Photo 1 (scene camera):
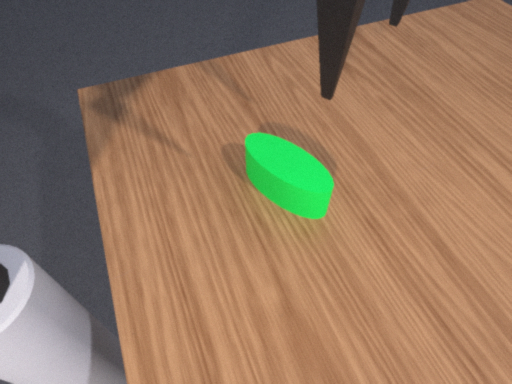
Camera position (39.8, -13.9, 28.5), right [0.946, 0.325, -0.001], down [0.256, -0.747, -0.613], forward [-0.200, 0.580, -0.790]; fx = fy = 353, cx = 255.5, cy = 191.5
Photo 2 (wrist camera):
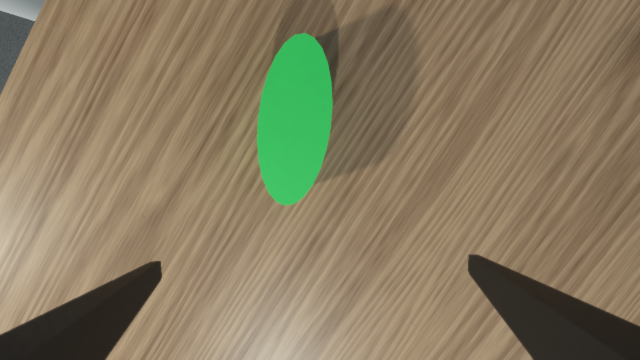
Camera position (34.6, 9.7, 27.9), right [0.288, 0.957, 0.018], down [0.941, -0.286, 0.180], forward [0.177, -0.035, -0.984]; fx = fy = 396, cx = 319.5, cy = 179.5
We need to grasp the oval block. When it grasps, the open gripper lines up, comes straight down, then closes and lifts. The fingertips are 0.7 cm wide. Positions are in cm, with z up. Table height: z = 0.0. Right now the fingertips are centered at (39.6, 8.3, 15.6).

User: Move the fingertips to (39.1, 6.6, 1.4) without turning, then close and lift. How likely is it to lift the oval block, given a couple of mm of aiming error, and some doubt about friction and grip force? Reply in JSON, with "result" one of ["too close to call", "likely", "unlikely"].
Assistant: {"result": "too close to call"}
